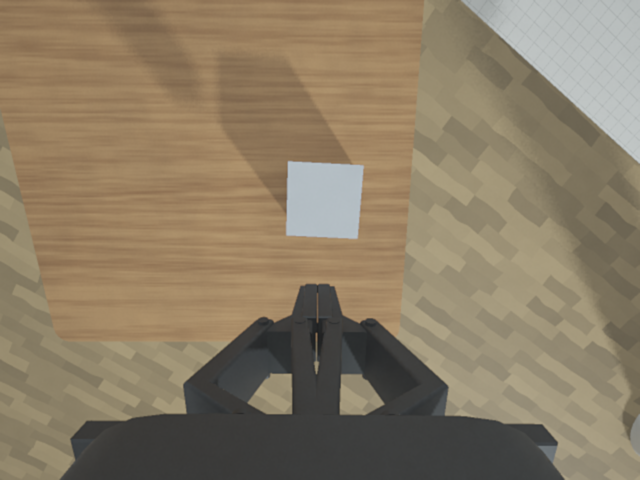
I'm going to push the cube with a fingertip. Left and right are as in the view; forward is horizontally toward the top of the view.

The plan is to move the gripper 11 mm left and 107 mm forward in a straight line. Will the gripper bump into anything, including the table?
No.
